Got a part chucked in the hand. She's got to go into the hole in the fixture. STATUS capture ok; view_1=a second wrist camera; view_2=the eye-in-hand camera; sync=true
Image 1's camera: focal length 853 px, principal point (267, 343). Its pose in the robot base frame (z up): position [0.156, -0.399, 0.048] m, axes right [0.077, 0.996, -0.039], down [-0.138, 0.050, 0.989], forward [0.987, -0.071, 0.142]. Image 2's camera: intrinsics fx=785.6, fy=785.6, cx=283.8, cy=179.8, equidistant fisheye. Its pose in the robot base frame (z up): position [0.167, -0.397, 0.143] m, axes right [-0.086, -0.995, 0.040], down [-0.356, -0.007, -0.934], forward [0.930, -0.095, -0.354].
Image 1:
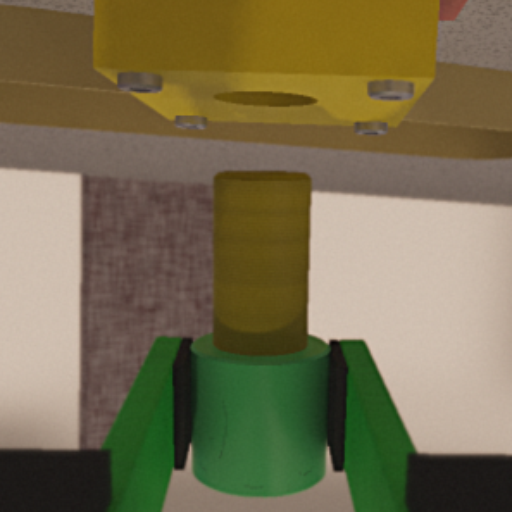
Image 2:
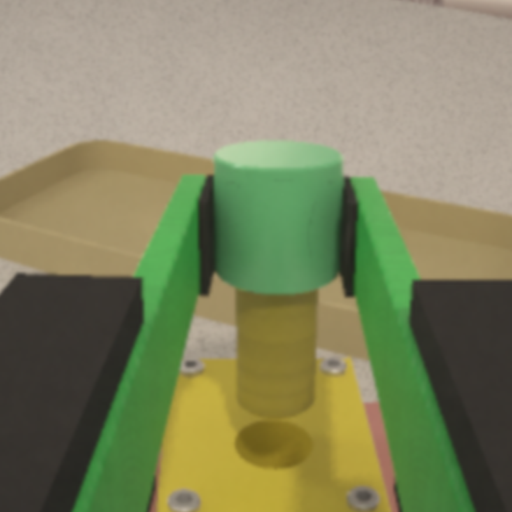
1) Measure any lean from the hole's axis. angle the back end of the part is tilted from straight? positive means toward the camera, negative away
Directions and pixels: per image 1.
-6°

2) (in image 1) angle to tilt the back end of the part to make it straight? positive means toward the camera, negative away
+6°

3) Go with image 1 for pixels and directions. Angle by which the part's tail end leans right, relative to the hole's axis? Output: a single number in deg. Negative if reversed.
1

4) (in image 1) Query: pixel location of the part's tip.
(262, 172)

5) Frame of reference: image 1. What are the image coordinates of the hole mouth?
(265, 99)

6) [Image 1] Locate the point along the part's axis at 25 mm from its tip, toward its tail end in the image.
(260, 315)

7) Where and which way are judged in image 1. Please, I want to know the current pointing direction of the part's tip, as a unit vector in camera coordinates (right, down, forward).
[0.01, -0.97, -0.25]

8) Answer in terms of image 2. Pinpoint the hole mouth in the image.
(273, 443)

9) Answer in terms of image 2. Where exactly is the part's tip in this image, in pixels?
(275, 400)

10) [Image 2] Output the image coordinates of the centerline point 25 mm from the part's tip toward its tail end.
(276, 294)

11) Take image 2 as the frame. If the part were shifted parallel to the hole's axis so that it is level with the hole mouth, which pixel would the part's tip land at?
(273, 443)

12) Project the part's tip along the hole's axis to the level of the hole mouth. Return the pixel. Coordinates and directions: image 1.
(265, 99)
